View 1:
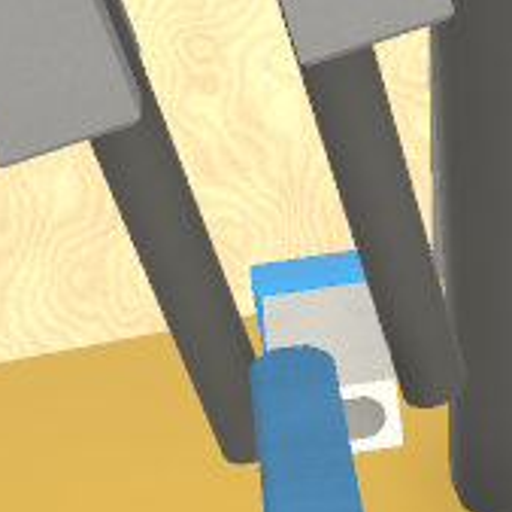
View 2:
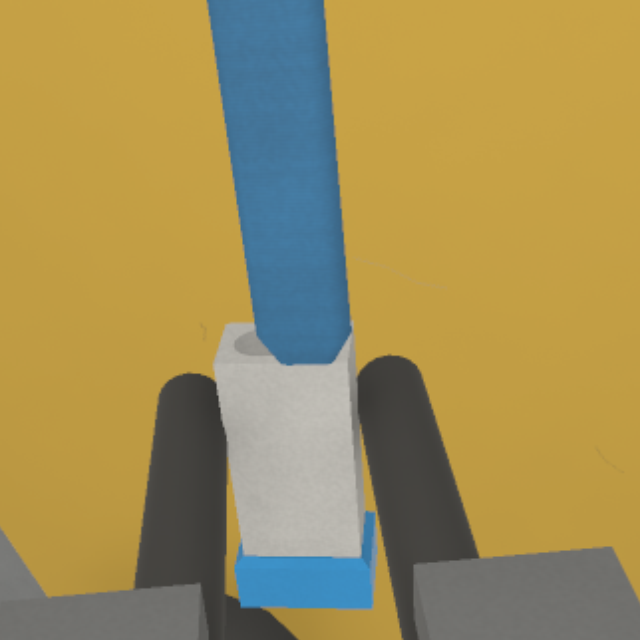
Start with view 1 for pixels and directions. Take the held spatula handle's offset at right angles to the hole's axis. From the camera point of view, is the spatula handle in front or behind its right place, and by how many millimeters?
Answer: In front, 14.2 mm
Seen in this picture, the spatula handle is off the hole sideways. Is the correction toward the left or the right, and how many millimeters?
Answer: Toward the right, 5.6 mm
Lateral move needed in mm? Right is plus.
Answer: 5.6 mm
